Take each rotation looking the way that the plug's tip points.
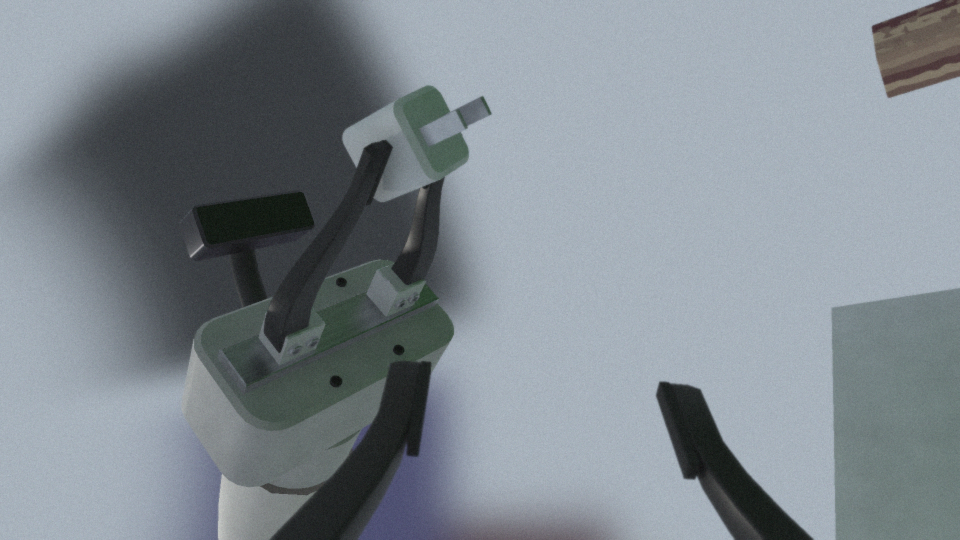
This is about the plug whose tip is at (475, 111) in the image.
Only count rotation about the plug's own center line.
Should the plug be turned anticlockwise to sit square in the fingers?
yes
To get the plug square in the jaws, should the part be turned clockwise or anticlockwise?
anticlockwise
